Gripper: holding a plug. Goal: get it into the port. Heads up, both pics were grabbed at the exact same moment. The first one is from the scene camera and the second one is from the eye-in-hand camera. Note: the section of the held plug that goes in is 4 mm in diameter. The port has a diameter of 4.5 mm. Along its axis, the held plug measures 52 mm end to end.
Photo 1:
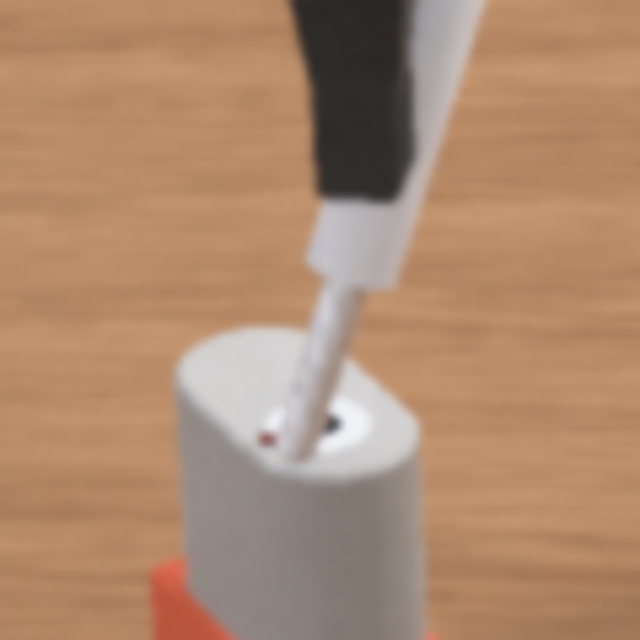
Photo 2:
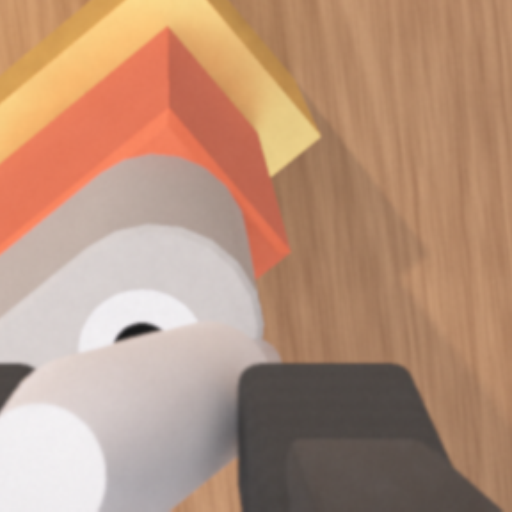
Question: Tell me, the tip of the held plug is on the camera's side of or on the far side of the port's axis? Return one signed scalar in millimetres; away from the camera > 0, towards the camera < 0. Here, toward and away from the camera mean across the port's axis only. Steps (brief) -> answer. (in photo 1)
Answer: Photo 1: tip at (293, 455), port at (318, 425)
Photo 2: tip at (255, 366), port at (142, 351)
Let g be the gap along the axis, d the offset away from photo 1's camera, and s the offset to the right in photo 1
s ≈ -2.3 mm
In photo 1 it looks -2.5 mm out along the axis: 0.87 g + 0.5 d = -2.5
In photo 2 it looks 8.2 mm across the axis (right is positive): -0.96 d - 0.27 s = 8.2
Solving: g = 1.7 mm, d = -7.9 mm
So: -7.9
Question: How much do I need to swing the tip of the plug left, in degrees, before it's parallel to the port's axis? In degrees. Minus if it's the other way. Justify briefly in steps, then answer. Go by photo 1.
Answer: Tip at (293, 455)
30 mm back along its center line: (390, 146)
If it were straight, that would be at (280, 155)
The difference has a component of 110.7 px right
At about 11.46 px/mm, that's 110.7 / 11.46 = 9.7 mm
Its back end leans asin(9.7 / 30) = 19° that way, so its tip points left
So: -19
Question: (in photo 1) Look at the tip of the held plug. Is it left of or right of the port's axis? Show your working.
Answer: Tip at (293, 455), port at (318, 425)
Gap along the axis ≈ 1.6 mm
Pushed straight in, it lands at (294, 471)
Its miss has a component of 26.2 px left
Scale that way ≈ 11.17 px/mm
Offset = 26.2 / 11.17 = 2.3 mm
So: Left
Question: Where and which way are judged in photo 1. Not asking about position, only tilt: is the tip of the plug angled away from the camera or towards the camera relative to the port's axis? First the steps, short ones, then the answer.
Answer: If it were straight, the plug would be seen about 60° from end-on
It's seen about 70° from end-on
Its back end leans 70 - 60 = 10° away from the camera, so its tip points towards the camera
So: Towards
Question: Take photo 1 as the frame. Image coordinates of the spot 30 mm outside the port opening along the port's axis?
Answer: (305, 129)
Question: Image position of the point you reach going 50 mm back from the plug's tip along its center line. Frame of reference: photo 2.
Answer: (55, 466)
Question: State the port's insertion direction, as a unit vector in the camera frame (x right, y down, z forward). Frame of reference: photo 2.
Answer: [0.02, -0.12, 0.99]
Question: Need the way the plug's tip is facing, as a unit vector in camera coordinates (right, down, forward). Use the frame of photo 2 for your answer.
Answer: [0.24, 0.16, 0.96]
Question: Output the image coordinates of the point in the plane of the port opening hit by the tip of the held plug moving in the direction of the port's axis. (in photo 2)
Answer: (254, 358)
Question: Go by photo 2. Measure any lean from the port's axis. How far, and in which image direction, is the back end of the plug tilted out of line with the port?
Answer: 12° to the left
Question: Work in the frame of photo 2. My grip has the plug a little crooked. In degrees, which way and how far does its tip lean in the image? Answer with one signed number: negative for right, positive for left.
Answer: -12°
